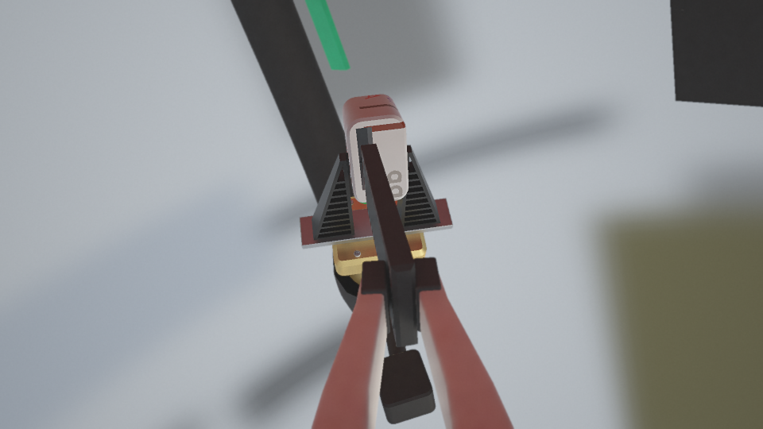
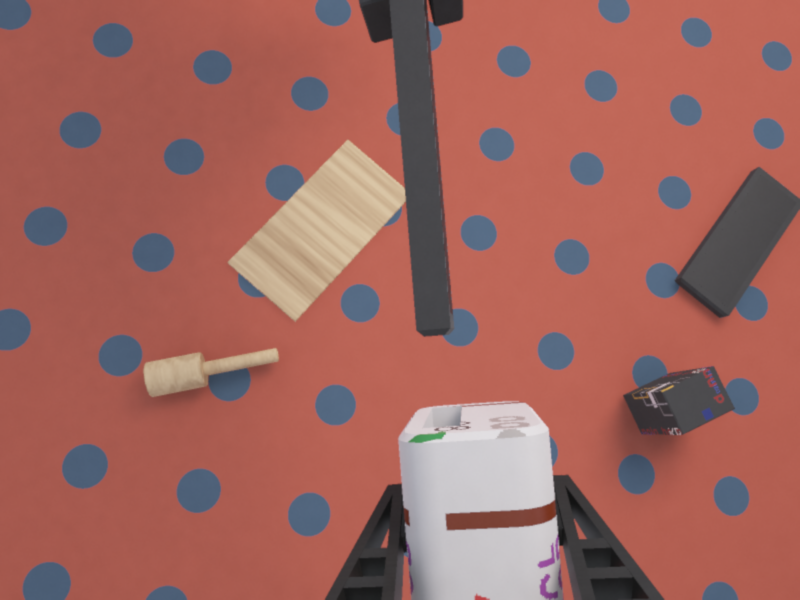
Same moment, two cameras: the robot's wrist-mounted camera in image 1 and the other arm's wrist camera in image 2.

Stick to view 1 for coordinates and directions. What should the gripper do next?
It's lined up and straight, so slide it straight in.

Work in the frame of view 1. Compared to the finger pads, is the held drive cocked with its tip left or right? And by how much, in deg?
7 degrees left
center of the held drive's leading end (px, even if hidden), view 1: [371, 176]
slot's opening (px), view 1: [366, 159]
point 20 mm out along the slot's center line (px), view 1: [371, 176]
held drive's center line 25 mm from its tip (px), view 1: [377, 201]
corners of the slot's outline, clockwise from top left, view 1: [355, 128], [371, 126], [377, 188], [362, 190]
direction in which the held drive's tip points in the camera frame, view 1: [-0.14, -0.52, 0.84]
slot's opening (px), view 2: [444, 415]
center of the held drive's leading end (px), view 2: [437, 335]
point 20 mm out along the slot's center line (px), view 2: [437, 333]
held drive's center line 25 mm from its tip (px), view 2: [429, 233]
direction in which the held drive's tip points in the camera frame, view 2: [0.08, 1.00, -0.04]
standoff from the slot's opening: 19.4 mm
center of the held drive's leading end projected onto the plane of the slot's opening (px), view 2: [444, 415]
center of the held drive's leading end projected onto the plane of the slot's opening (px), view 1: [366, 159]
